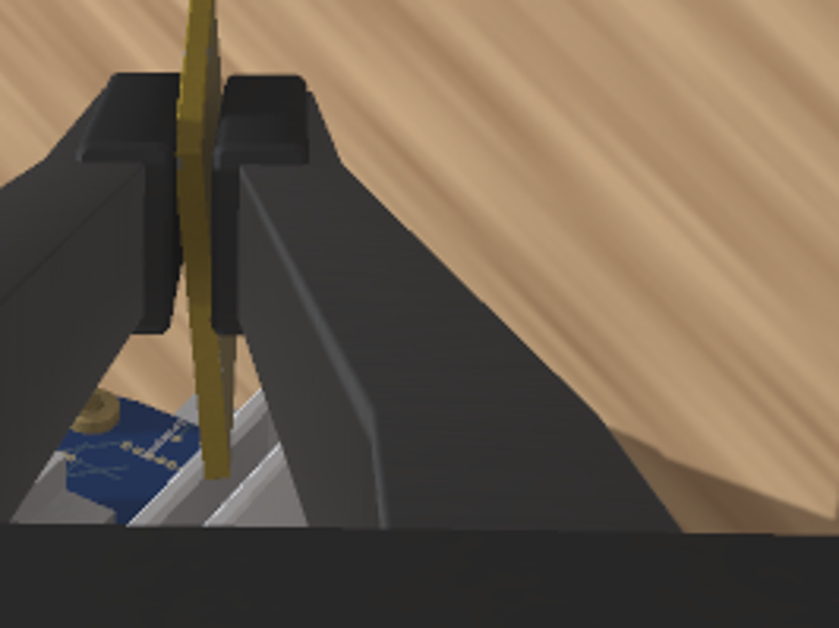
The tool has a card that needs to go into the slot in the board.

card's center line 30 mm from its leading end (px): (197, 86)
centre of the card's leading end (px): (223, 380)
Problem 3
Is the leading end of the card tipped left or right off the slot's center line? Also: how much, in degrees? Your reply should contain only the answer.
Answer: right, 6°
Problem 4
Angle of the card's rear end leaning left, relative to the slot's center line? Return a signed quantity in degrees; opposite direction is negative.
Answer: 6
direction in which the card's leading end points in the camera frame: [0.05, 0.90, 0.43]
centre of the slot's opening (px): (214, 483)
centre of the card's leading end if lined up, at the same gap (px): (218, 381)
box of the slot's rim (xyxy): [119, 402, 300, 575]
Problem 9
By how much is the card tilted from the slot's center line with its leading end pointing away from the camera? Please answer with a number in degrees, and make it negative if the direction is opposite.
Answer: 4
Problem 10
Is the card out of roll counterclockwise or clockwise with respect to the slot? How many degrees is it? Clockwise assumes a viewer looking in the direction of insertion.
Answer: counterclockwise, 29°
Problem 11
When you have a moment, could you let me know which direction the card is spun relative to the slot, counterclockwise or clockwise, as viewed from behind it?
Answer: Counterclockwise
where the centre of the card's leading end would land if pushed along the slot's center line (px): (219, 483)
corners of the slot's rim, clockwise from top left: (270, 402), (300, 414), (152, 575), (119, 560)
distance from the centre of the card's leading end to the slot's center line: 0 mm
